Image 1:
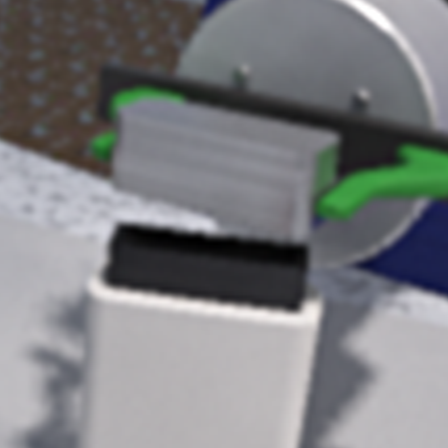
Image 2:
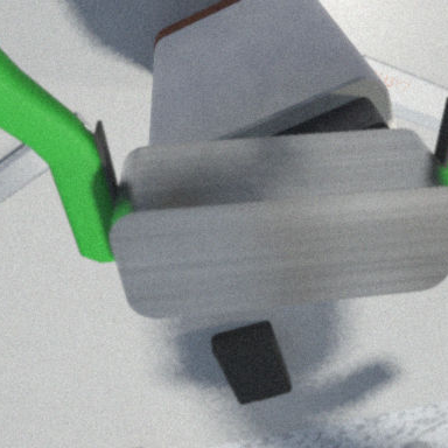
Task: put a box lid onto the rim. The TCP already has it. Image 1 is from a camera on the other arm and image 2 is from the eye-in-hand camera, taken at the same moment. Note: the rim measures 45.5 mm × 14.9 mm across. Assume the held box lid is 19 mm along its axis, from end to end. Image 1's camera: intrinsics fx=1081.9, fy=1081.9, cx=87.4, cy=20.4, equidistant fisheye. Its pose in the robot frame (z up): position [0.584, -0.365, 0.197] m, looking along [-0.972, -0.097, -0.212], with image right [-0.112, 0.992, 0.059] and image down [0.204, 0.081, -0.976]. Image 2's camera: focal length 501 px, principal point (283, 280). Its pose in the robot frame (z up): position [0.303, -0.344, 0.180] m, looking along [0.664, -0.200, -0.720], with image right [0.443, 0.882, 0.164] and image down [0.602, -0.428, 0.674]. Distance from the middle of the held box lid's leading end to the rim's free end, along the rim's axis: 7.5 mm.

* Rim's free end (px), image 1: (210, 244)
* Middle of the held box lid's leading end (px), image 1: (218, 202)
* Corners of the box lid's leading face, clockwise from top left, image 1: (103, 189), (145, 169), (334, 215), (302, 240)
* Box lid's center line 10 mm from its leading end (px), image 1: (222, 161)
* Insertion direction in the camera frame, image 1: [-0.06, 0.98, 0.21]
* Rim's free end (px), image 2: (284, 198)
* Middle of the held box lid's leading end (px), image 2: (277, 188)
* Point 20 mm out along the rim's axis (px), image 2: (304, 265)
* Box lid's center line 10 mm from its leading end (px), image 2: (286, 221)
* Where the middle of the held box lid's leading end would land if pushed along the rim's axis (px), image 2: (271, 166)
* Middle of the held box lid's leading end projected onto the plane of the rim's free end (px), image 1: (215, 232)

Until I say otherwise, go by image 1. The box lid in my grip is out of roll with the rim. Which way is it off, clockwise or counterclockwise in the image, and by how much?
Clockwise, by 21°.

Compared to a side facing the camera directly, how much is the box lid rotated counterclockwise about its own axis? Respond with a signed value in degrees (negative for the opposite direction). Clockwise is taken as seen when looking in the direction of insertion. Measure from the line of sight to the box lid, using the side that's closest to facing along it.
-25

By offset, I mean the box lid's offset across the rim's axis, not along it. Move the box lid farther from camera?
No

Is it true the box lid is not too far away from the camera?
No

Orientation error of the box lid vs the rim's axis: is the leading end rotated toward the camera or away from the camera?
Toward

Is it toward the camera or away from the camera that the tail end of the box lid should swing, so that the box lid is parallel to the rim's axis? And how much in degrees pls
Toward, 2°

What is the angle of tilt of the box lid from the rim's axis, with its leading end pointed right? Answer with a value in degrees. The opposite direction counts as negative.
0

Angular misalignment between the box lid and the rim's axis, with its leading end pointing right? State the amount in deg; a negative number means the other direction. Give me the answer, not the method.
0

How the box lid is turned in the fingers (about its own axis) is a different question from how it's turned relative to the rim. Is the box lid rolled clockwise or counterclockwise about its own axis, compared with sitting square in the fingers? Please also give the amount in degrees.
0°
